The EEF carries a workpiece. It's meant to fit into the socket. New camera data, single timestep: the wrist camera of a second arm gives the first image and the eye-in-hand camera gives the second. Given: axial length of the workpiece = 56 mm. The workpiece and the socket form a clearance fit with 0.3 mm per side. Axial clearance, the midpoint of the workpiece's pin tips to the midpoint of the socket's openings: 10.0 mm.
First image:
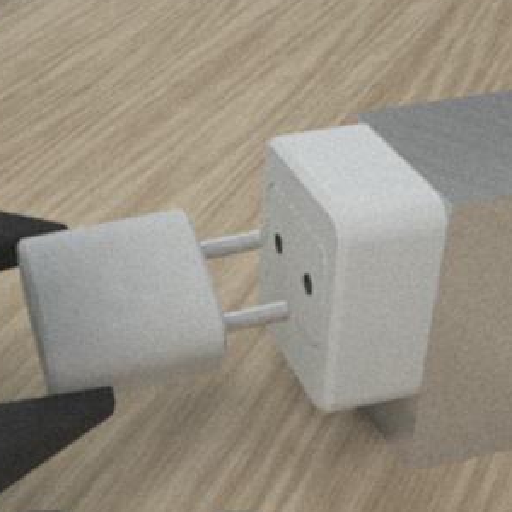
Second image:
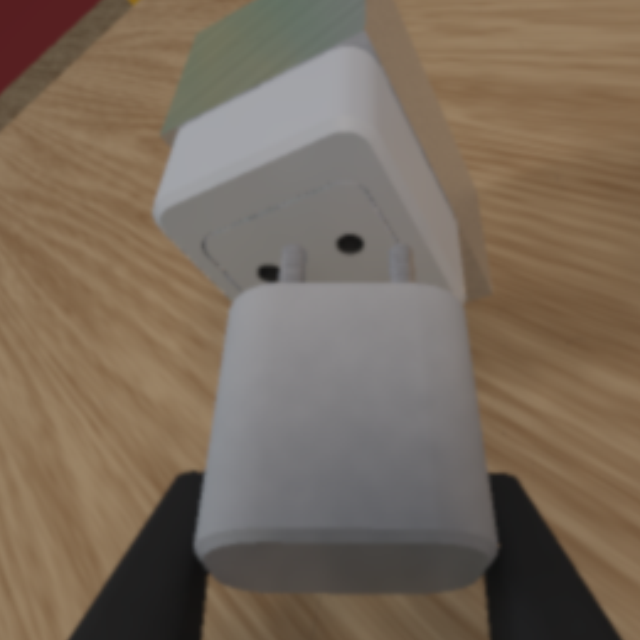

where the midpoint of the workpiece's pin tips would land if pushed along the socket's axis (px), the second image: (348, 213)
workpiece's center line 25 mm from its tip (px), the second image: (346, 366)
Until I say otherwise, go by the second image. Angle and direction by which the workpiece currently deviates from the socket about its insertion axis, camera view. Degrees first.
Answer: 27.6° clockwise
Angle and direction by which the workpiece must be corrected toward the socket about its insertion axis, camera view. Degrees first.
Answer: 27.6° counterclockwise
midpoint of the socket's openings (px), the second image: (308, 259)
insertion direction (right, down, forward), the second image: [0.03, -0.79, 0.61]
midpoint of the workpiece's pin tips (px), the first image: (274, 273)
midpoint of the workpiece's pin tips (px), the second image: (347, 250)
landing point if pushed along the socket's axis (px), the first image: (315, 266)
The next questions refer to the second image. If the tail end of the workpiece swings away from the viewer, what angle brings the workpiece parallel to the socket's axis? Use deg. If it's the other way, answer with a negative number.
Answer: -1.5
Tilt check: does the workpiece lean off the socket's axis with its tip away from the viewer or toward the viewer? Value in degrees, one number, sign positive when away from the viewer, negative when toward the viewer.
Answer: -1.5
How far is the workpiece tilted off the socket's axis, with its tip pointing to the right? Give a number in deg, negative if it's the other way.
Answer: -1.3
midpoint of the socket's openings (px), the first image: (292, 263)
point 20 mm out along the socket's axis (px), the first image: (215, 277)
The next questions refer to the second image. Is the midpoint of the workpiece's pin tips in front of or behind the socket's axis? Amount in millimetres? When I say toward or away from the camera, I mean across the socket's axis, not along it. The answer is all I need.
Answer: 13 mm in front
